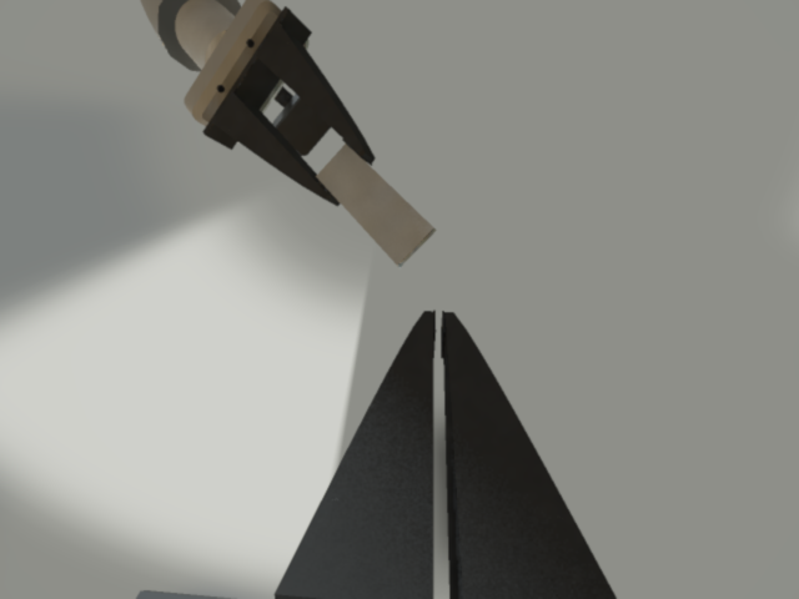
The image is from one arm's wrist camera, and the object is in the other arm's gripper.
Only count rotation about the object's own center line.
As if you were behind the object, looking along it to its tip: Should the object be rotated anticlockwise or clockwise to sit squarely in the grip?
clockwise

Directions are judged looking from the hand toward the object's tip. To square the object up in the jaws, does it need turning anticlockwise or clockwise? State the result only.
clockwise

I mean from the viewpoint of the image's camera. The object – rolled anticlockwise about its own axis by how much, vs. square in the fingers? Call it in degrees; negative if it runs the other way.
-7

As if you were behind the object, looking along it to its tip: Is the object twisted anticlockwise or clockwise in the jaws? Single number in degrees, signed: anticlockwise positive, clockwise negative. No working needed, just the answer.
7
